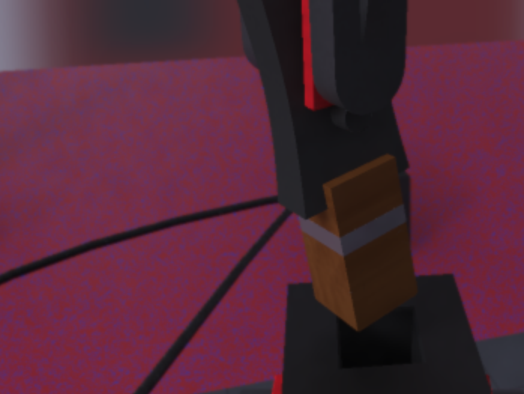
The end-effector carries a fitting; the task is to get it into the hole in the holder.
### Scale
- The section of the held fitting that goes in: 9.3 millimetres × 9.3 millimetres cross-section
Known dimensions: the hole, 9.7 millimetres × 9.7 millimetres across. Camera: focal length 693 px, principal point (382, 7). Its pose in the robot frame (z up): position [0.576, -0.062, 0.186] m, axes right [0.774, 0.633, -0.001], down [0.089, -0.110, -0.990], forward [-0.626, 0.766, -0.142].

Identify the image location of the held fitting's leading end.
(366, 298)
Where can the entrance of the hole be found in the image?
(378, 335)
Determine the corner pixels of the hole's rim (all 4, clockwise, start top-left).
(338, 312), (411, 307), (423, 360), (341, 366)
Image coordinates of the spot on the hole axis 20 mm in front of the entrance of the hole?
(377, 190)
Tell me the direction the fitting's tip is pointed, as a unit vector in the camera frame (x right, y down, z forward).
[0.16, 0.97, 0.20]
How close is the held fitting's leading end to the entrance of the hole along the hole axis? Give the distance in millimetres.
4.8 mm
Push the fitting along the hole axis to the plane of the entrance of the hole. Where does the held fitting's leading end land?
(367, 331)
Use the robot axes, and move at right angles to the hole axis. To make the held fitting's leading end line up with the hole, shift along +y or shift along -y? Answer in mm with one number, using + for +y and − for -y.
0.4
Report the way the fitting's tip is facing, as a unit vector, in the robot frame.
[0.08, 0.15, -0.99]
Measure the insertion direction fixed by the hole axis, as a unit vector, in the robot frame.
[-0.05, 0.07, -1.00]
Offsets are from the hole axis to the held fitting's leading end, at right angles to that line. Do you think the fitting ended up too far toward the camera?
No
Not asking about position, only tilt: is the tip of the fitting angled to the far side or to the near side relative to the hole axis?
near side
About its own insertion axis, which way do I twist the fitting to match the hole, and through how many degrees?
Clockwise, through 32 degrees.
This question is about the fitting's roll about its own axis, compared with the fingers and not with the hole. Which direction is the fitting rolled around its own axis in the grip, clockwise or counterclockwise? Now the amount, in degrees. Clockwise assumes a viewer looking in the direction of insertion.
clockwise, 2 degrees
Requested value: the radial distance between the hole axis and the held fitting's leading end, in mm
1.7 mm
